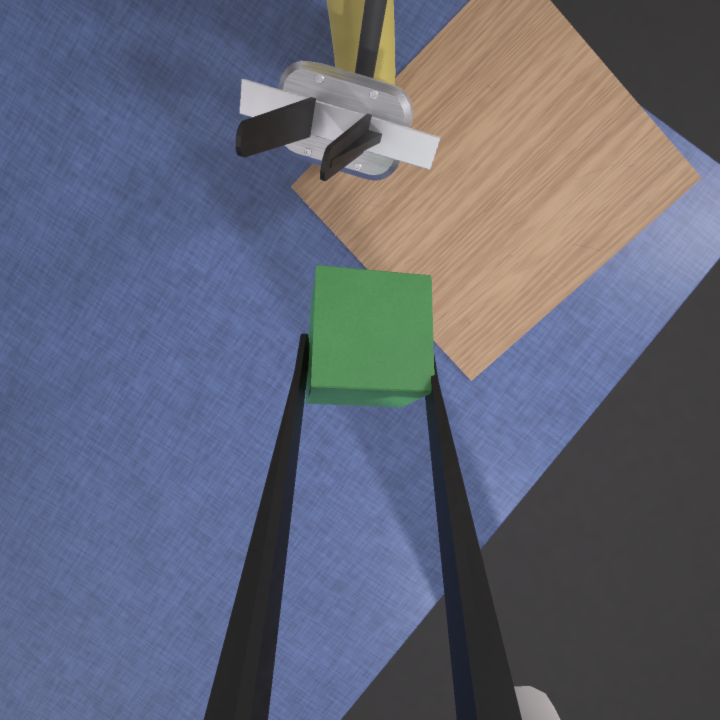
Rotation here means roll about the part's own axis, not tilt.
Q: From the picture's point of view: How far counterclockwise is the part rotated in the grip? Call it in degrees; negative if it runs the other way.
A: -10
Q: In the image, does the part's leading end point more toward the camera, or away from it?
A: Away
